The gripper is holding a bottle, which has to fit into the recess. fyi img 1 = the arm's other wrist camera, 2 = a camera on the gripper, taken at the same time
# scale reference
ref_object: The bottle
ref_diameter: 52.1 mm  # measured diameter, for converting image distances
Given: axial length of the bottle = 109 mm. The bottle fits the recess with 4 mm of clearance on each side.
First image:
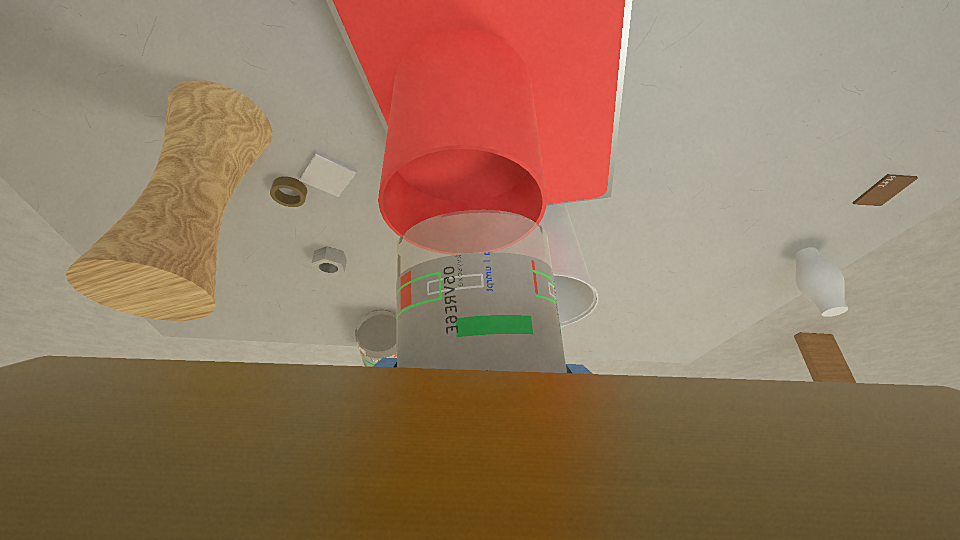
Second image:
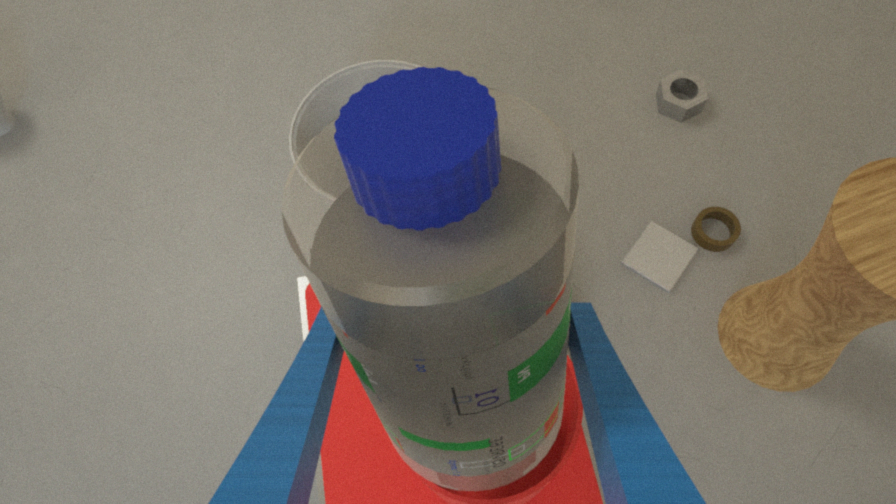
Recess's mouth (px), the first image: (463, 208)
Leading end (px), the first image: (471, 241)
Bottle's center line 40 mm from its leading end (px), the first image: (480, 357)
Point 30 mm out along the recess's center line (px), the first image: (462, 276)
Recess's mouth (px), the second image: (484, 400)
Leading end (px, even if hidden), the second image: (473, 402)
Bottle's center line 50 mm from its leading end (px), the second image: (455, 313)
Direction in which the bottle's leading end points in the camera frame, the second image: [0.12, 0.60, 0.79]
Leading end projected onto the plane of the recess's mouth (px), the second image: (474, 413)
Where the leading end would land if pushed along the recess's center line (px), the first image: (471, 201)

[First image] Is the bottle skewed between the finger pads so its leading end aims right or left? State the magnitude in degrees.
Left, 6 degrees

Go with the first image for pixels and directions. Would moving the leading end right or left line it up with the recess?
Left

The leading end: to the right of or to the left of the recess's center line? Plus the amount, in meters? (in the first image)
Right, 0.003 m

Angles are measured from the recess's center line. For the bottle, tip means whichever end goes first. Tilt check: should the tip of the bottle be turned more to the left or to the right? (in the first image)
right

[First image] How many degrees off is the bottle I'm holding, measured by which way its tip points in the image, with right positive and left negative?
-3°

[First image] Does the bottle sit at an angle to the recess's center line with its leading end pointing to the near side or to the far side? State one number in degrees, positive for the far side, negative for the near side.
-12

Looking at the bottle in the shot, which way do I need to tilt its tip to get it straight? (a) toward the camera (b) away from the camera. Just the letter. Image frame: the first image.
b

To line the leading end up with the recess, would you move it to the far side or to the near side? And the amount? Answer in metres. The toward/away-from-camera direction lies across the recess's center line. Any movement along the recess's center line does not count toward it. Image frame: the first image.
Far side, 0.004 m

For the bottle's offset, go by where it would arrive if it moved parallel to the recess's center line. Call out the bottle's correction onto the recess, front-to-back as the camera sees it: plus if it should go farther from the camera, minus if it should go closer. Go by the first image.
+4 mm
